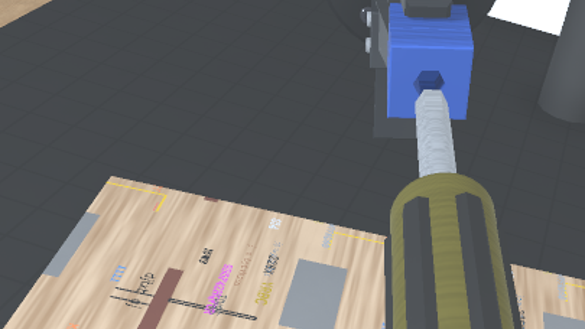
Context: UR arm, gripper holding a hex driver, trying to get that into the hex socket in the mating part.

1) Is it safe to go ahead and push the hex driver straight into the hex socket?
Yes. It's lined up and straight, so push it straight in.
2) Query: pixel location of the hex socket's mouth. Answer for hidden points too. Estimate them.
(429, 84)
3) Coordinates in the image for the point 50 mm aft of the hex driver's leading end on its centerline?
(444, 239)
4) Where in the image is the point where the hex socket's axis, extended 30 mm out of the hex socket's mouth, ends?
(435, 154)
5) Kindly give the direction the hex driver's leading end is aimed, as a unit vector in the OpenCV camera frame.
[0.01, -0.70, 0.72]
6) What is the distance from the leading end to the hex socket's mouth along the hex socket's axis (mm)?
8.7 mm
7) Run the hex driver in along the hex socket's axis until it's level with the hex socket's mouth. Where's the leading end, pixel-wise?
(429, 83)
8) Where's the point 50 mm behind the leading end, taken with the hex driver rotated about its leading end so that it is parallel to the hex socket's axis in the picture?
(443, 239)
